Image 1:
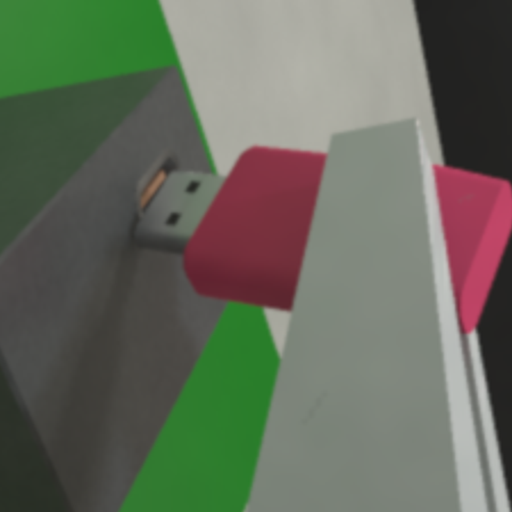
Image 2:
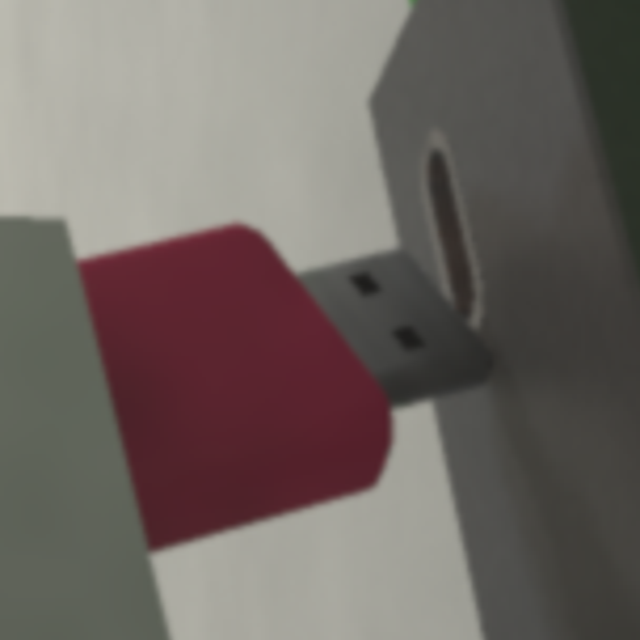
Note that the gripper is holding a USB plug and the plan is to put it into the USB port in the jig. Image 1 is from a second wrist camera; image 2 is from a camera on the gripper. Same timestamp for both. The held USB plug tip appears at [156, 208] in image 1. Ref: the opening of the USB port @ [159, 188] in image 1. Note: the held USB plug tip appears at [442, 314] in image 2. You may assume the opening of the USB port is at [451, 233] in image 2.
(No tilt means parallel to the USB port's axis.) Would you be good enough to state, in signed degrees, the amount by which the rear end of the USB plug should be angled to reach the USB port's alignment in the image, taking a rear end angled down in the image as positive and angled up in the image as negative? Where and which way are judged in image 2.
-10°
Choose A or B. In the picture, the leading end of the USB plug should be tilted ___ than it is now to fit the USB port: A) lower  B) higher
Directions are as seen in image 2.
A
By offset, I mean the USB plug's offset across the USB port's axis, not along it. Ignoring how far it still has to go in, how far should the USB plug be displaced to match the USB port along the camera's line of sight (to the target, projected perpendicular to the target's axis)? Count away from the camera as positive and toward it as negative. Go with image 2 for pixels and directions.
+1.8 mm
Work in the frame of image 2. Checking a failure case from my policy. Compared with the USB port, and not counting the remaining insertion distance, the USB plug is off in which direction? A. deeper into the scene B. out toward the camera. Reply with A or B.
B
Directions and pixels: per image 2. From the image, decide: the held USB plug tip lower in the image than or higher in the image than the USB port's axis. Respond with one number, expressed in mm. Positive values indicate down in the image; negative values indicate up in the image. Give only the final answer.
3.7
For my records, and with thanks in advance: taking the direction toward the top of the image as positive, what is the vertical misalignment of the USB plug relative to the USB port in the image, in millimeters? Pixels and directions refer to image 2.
-3.7 mm
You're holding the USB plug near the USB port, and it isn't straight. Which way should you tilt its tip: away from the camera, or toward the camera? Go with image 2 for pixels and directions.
toward
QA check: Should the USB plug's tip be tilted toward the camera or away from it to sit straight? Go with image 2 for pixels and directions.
The tip should be tilted 14° toward the camera.
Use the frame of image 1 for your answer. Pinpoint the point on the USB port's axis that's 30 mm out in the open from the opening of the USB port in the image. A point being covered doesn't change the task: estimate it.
[483, 138]
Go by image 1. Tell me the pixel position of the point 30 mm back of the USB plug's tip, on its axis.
[481, 254]
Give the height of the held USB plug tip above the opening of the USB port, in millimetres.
1.3 mm
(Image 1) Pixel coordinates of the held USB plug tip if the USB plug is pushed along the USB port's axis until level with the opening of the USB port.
[143, 210]
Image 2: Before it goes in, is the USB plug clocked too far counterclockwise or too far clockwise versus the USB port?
counterclockwise
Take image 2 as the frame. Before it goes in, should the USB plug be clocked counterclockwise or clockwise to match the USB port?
clockwise
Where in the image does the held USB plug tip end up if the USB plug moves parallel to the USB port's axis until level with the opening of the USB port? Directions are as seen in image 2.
[469, 313]
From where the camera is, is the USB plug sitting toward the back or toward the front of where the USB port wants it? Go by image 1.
front
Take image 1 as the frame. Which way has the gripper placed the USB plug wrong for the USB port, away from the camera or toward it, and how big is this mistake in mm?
Toward the camera, 3.7 mm.
